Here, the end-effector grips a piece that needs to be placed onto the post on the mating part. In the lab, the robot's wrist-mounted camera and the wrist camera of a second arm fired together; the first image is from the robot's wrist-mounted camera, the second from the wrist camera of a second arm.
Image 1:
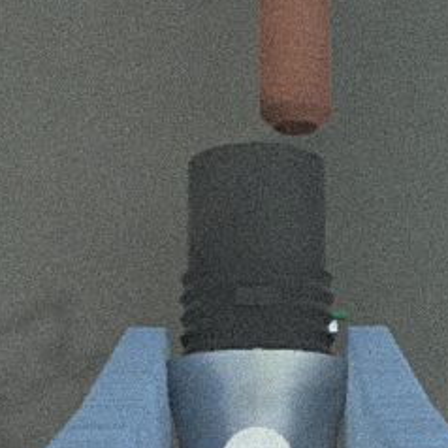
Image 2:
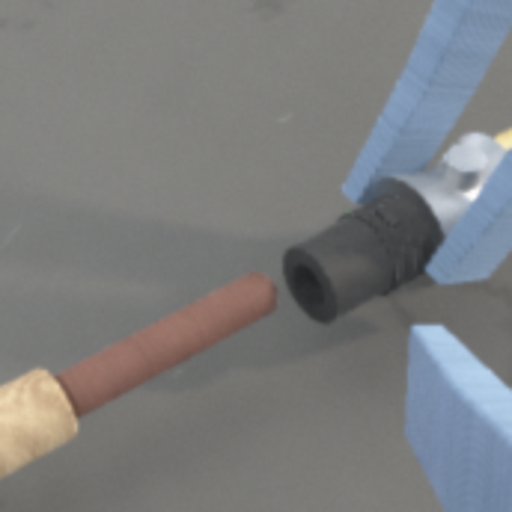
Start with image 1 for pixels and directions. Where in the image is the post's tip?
[295, 127]
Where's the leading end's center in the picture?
[256, 165]
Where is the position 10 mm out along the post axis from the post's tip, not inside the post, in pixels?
[296, 205]
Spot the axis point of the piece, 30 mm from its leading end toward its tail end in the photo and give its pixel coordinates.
[257, 410]
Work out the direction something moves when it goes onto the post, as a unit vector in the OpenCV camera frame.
[-0.01, -0.98, 0.20]
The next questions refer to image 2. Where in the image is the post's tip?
[269, 288]
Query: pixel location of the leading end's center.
[308, 286]
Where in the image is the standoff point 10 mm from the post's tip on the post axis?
[309, 267]
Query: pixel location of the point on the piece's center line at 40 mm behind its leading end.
[457, 204]
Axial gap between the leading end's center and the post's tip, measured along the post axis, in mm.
5 mm
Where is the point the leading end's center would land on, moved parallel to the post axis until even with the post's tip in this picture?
[286, 298]
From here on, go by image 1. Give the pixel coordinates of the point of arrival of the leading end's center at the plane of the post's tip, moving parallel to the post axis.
[256, 122]
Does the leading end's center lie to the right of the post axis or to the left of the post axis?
left
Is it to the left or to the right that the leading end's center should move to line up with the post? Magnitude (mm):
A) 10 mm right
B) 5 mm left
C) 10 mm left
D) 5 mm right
D
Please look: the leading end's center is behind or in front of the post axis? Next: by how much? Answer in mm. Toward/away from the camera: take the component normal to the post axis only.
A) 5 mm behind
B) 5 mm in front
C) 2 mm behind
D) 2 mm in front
D
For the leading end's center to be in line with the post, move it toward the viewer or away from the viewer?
away
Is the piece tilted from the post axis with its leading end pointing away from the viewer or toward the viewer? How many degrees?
0 degrees
